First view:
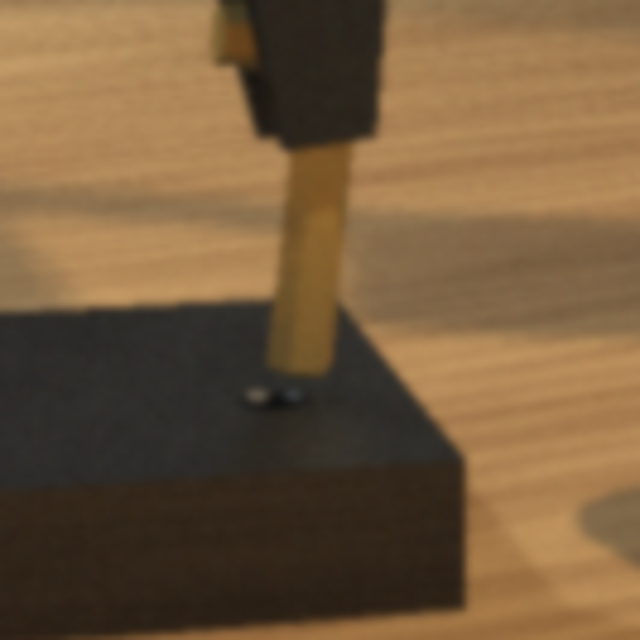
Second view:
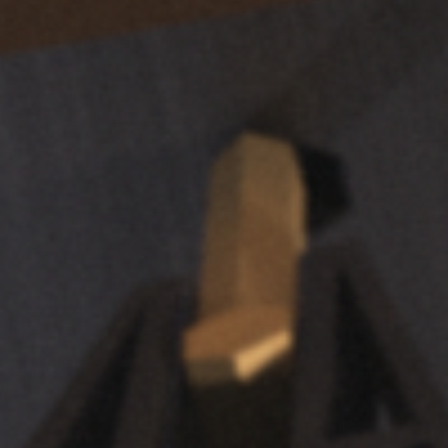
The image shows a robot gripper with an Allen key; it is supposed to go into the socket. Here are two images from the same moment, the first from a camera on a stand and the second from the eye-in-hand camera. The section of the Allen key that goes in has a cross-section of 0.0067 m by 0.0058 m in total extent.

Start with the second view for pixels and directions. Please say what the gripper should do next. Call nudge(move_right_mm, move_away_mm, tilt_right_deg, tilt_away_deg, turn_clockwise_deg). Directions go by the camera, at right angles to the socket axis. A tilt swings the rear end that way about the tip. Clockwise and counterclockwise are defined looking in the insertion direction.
nudge(3.2, 2.5, 0, 6, 4)
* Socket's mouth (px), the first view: (273, 400)
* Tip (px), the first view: (298, 369)
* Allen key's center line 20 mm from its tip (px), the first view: (318, 181)
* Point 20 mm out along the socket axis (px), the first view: (273, 209)
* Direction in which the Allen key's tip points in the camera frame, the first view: [-0.11, 0.99, 0.11]
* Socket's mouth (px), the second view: (301, 191)
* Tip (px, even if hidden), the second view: (256, 174)
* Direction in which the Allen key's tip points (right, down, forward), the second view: [-0.07, -0.19, 0.98]
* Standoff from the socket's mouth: 2.4 mm
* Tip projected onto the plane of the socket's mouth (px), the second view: (257, 160)
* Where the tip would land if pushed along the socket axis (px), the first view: (298, 391)
